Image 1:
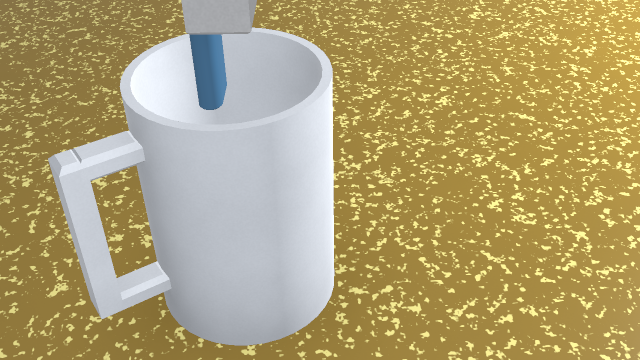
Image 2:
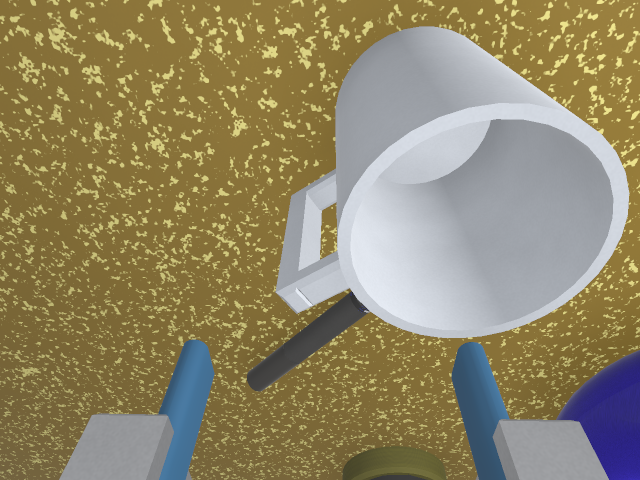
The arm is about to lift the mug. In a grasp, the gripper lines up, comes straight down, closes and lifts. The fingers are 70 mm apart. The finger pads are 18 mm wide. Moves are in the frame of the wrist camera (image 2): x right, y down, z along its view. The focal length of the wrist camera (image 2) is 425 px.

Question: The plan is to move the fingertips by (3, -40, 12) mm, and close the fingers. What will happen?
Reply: It's held firmly, and lifts cleanly.

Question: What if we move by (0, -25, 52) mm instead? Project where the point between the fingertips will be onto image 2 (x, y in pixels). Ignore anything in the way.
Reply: (328, 264)

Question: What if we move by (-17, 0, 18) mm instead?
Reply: (277, 345)

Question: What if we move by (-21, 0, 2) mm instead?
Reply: (261, 358)

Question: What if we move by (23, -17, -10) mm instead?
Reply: (419, 306)

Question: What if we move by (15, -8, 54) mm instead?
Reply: (365, 304)

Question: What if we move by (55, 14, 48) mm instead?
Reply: (466, 361)

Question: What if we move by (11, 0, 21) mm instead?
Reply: (362, 342)
